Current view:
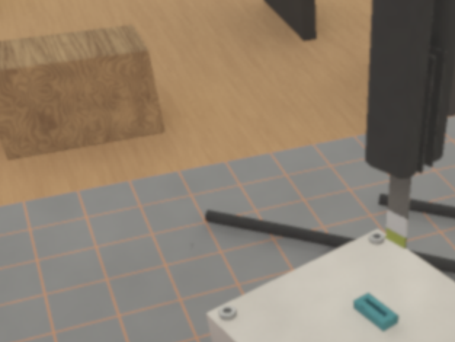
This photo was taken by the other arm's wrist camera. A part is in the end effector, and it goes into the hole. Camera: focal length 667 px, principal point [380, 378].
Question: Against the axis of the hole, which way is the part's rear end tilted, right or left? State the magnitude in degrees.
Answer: 0°
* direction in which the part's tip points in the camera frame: [-0.06, 0.81, 0.58]
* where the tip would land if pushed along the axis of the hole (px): [391, 304]
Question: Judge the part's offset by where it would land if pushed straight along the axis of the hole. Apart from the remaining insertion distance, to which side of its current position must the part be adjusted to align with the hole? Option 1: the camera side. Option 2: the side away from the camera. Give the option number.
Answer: 1
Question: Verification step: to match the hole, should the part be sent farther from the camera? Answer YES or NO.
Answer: NO
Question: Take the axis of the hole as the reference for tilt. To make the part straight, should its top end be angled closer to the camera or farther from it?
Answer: It should be angled closer to the camera.
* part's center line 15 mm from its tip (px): [398, 199]
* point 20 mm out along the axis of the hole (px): [378, 261]
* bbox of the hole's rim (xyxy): [363, 297, 388, 316]
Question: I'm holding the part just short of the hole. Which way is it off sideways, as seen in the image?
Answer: Right.
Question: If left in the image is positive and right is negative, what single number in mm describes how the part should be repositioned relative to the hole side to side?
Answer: +5 mm
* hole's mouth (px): [375, 306]
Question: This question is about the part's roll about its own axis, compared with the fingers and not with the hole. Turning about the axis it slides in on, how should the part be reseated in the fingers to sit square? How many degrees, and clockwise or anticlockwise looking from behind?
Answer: 15 degrees anticlockwise
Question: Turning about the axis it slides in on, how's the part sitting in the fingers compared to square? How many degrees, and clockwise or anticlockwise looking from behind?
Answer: 15 degrees clockwise
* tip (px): [395, 243]
